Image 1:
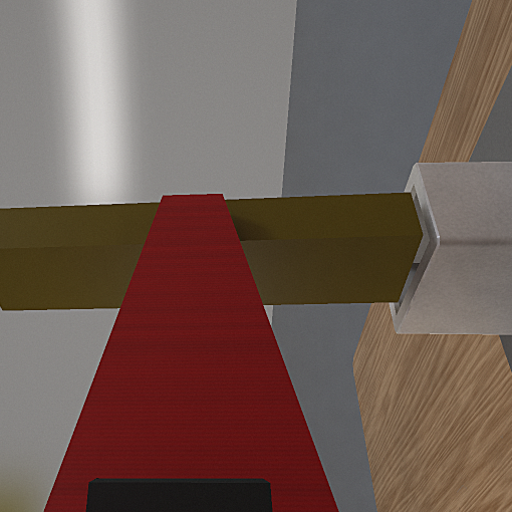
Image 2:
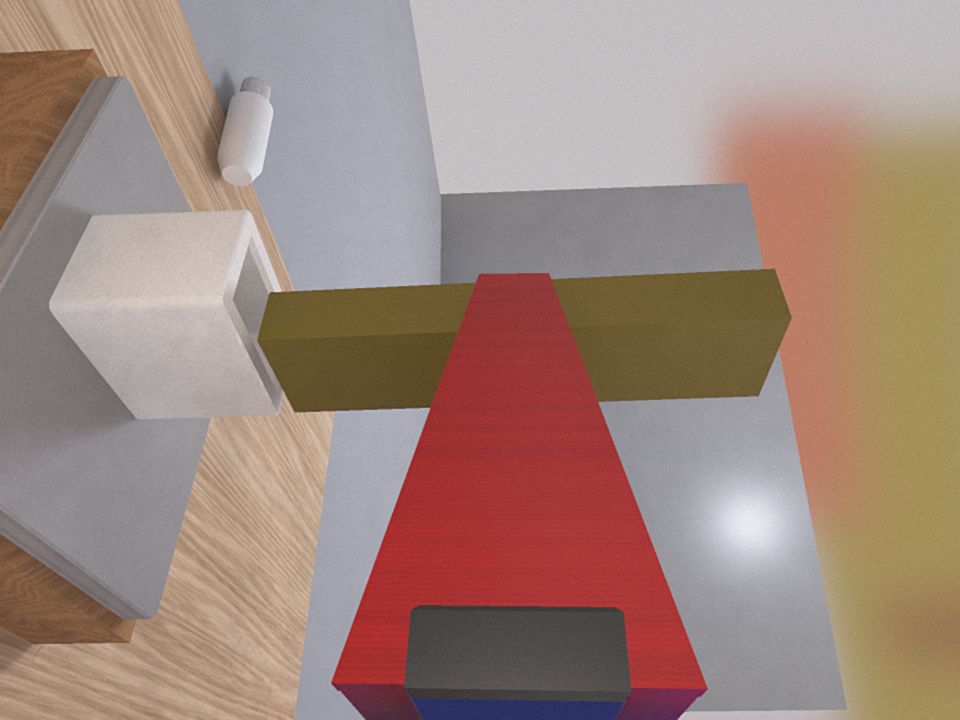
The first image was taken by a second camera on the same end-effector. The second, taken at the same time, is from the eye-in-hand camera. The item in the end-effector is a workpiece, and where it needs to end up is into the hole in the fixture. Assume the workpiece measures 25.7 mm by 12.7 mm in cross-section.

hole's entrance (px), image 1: (404, 252)
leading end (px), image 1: (404, 249)
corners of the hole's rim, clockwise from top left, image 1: (413, 189), (427, 239), (396, 310), (386, 262)
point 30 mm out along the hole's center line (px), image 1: (283, 252)
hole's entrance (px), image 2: (265, 317)
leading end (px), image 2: (282, 354)
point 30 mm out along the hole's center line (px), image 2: (406, 313)
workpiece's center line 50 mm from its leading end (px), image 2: (515, 345)
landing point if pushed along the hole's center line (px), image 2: (270, 355)
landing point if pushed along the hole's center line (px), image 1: (415, 249)
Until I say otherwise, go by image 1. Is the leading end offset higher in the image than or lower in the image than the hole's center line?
higher
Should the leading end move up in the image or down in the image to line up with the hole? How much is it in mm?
down, 0.6 mm
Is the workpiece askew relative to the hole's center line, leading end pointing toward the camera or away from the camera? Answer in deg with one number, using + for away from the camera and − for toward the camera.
-1
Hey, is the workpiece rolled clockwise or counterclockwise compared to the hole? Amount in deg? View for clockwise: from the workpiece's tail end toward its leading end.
0 degrees
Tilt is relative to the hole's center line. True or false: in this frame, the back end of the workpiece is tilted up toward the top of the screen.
False
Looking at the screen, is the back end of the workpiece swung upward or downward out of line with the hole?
downward
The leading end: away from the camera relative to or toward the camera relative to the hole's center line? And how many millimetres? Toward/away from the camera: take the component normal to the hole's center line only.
toward, 8.3 mm
